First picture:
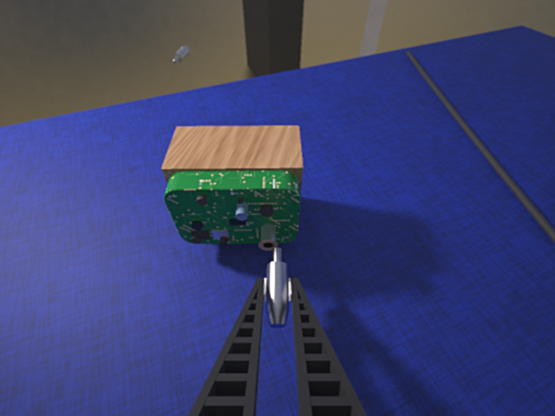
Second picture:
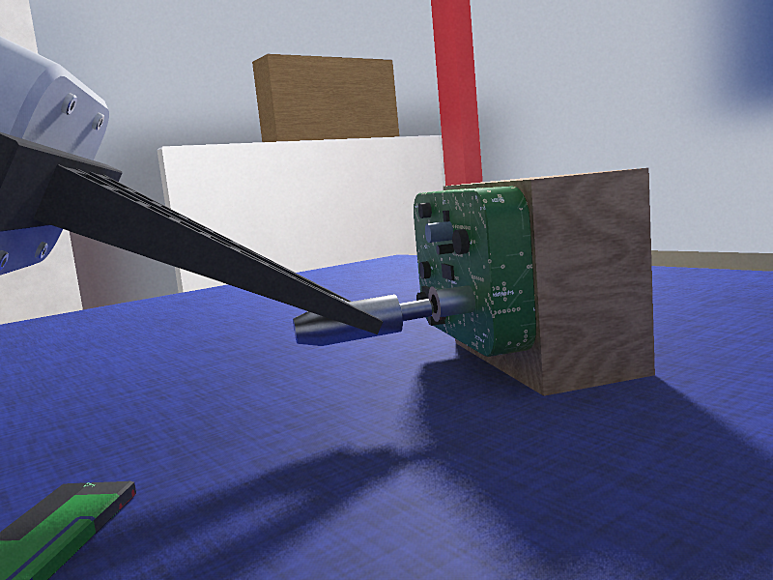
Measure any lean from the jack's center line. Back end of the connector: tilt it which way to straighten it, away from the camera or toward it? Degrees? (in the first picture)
Toward the camera, 2°
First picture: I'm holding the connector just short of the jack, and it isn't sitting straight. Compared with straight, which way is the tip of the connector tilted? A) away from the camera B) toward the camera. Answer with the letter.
B
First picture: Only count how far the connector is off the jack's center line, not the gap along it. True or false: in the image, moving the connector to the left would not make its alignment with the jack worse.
True
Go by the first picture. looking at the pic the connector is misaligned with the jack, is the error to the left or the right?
to the right
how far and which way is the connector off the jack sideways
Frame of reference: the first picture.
5 mm right
